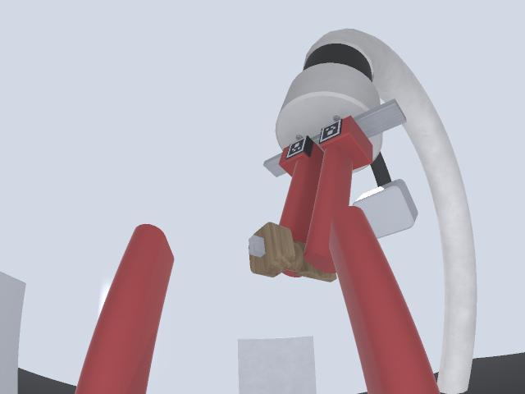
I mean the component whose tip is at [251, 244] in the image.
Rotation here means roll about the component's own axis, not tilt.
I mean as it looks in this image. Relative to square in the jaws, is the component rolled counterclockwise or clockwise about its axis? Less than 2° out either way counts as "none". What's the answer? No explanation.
Counterclockwise

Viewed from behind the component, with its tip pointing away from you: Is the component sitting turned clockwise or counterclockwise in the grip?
Clockwise
